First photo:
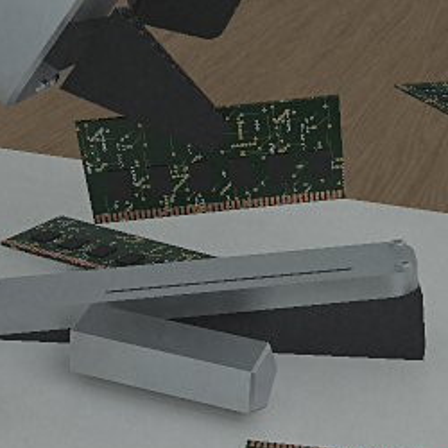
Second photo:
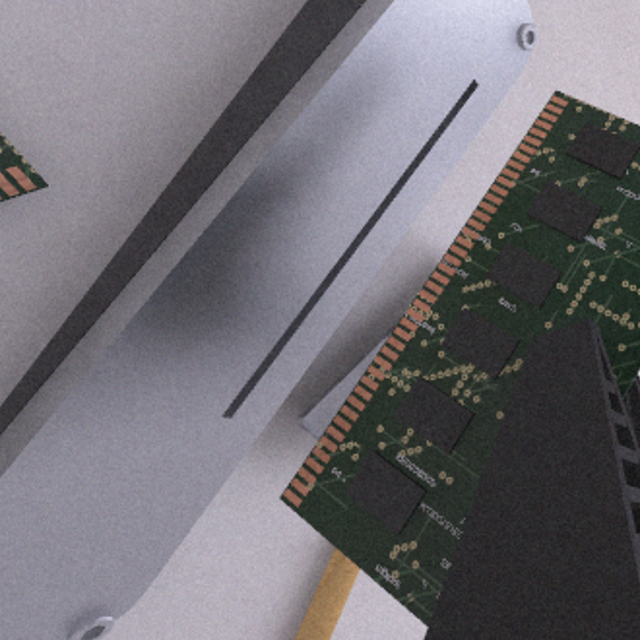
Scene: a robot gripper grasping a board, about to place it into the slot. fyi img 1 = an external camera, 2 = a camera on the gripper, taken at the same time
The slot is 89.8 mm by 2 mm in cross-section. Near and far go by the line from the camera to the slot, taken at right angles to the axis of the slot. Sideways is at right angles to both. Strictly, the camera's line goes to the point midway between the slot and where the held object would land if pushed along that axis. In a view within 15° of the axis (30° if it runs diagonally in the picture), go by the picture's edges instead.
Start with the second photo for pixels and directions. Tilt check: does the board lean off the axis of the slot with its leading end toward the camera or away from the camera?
Toward
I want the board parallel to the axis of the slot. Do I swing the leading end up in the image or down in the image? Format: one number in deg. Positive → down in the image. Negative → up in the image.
0
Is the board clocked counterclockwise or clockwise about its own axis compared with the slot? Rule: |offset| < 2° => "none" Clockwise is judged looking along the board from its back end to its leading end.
none
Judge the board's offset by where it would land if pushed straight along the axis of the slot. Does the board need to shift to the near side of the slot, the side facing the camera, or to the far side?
far
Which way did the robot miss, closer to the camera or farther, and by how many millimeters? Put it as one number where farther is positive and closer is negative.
-1.7 mm
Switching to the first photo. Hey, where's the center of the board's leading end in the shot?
(220, 210)
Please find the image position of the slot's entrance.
(228, 280)
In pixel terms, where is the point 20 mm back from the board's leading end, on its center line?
(214, 162)
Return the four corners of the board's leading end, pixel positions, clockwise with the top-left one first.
(101, 221), (339, 196), (339, 199), (101, 223)
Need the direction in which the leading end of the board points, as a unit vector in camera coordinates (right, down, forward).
[0.06, 0.77, 0.63]
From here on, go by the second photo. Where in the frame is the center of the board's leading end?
(431, 277)
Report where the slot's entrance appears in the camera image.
(361, 236)
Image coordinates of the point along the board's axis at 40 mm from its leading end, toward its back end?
(616, 389)
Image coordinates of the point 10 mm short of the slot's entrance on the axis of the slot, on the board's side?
(387, 251)
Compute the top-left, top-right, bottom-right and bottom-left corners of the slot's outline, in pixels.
(469, 84), (474, 91), (237, 410), (227, 408)
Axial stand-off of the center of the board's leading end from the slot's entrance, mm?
26.4 mm
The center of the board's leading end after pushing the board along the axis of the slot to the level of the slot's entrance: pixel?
(355, 232)
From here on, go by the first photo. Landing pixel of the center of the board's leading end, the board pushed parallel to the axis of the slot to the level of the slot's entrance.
(228, 278)
